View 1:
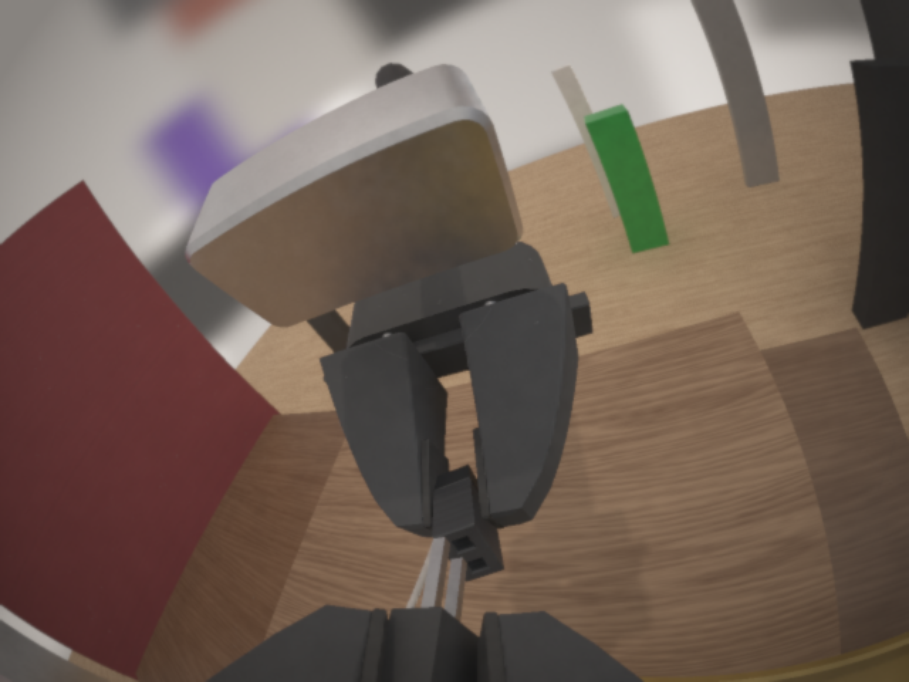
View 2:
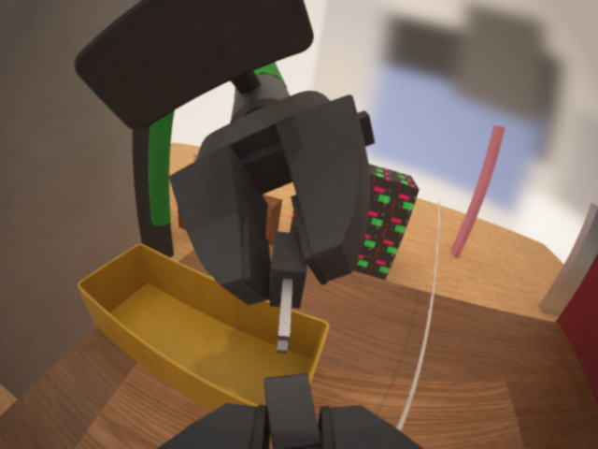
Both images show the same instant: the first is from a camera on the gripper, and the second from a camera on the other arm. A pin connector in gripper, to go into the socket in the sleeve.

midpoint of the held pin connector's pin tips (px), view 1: (450, 551)
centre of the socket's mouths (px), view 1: (470, 555)
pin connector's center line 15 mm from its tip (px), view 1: (440, 620)
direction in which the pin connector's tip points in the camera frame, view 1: [0.12, -0.44, 0.89]
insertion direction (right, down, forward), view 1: [-0.01, -0.24, 0.97]
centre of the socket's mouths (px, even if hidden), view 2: (283, 380)
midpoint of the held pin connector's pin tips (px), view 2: (282, 345)
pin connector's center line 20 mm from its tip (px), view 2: (287, 279)
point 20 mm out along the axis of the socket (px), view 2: (273, 312)
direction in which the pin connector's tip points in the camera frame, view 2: [-0.03, 0.61, -0.79]
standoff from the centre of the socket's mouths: 7.0 mm
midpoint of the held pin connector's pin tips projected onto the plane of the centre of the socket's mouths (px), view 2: (287, 374)
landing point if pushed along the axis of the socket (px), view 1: (450, 528)
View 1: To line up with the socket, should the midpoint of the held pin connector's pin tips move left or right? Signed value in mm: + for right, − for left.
+3.9
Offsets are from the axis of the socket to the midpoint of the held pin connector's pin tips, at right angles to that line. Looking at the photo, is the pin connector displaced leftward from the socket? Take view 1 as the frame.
Yes
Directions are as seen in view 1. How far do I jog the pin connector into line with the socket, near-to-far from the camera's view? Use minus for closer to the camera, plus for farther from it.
+9.2 mm
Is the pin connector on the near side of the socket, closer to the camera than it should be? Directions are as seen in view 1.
Yes
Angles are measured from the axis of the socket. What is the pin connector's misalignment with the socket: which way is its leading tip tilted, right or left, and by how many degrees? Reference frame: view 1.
Right, 8 degrees
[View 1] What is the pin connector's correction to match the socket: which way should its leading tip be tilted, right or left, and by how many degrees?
Left, 8 degrees
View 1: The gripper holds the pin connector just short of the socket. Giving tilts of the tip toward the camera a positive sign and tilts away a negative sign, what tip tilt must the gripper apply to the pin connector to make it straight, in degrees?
-12°
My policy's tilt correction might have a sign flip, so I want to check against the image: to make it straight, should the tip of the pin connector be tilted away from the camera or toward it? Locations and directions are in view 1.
The tip should be tilted away from the camera.
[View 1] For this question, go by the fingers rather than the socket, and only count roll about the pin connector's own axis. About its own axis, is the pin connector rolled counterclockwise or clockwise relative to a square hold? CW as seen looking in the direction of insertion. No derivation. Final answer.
counterclockwise
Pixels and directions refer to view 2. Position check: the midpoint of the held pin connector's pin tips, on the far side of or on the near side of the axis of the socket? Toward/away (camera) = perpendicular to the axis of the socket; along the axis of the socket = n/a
near side
